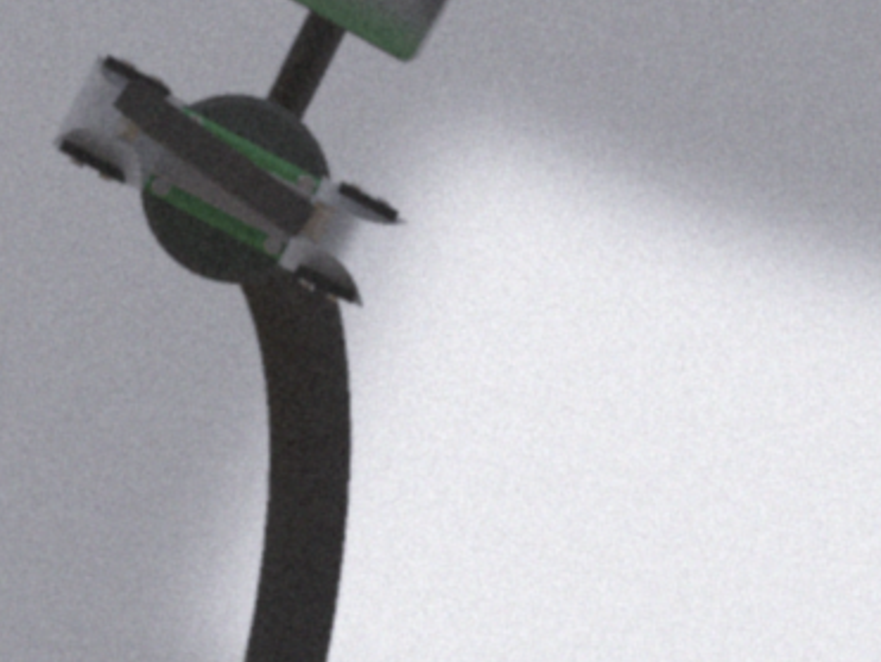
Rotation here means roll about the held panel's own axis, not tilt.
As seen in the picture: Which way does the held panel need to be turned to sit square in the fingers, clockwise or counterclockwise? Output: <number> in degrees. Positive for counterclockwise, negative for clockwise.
7
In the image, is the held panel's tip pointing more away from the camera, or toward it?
toward
